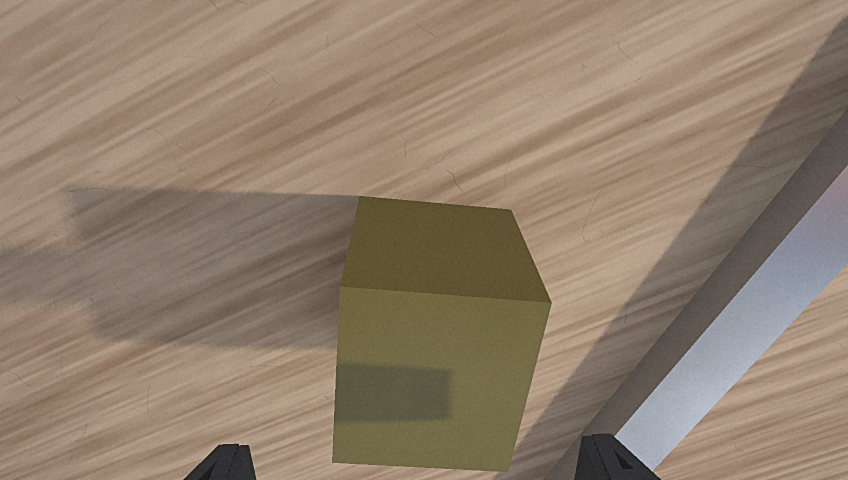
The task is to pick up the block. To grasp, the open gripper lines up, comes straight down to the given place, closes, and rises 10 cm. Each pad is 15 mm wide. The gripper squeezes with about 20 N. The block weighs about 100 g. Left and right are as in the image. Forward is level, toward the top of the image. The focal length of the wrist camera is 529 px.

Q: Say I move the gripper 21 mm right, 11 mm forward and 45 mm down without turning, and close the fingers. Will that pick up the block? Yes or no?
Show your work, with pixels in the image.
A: Open fingertips: (372, 298) and (612, 293)
Their height above the table: 22 mm
Way in: a finger hits the block at (360, 389).
Answer: No

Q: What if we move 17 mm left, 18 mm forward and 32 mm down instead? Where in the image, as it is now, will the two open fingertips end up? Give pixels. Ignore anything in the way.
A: (208, 307) and (479, 301)

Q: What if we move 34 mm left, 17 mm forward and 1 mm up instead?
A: (52, 414) and (406, 405)
